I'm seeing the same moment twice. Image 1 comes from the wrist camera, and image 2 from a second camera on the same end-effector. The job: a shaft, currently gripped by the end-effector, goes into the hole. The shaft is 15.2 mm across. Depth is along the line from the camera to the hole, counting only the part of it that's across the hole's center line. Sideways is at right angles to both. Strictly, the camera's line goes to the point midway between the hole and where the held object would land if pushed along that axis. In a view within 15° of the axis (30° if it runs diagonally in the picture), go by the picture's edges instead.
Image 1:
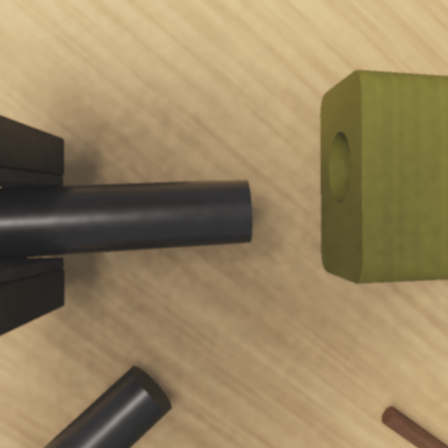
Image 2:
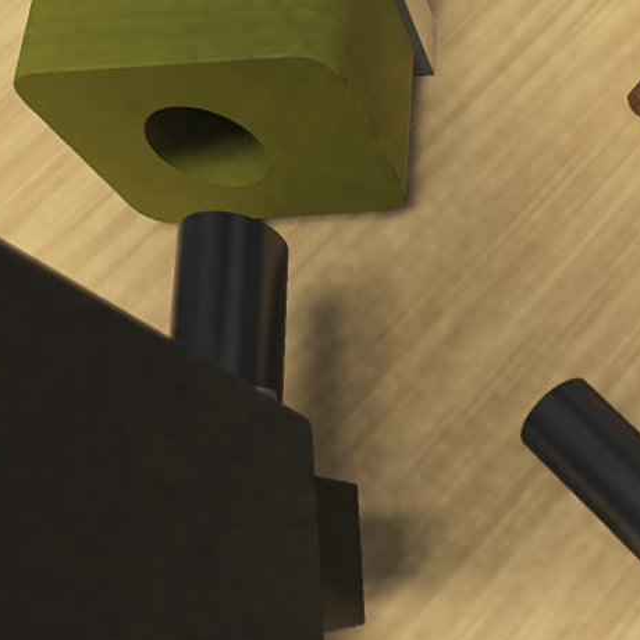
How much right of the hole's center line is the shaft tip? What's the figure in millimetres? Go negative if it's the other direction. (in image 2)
5.3

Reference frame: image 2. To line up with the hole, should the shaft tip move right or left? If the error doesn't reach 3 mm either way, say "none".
Left

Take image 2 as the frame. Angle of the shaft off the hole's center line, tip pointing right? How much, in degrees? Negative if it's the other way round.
-3

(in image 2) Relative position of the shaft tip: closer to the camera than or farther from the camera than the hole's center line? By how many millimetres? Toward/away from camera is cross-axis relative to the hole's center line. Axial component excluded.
Closer, 12.4 mm

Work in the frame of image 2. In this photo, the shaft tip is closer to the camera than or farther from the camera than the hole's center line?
Closer

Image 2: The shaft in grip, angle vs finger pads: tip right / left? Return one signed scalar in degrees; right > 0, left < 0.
-2
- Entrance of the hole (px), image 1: (339, 167)
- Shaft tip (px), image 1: (248, 211)
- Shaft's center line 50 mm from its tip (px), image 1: (15, 222)
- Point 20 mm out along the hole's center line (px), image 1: (264, 166)
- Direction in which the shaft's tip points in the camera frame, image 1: [0.97, -0.05, 0.25]
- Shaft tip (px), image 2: (234, 242)
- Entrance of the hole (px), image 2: (208, 148)
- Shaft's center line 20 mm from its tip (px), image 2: (227, 358)
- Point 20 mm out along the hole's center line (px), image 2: (194, 247)
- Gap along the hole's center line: 25.1 mm
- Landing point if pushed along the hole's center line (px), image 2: (250, 111)
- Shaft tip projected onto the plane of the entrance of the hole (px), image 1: (348, 210)
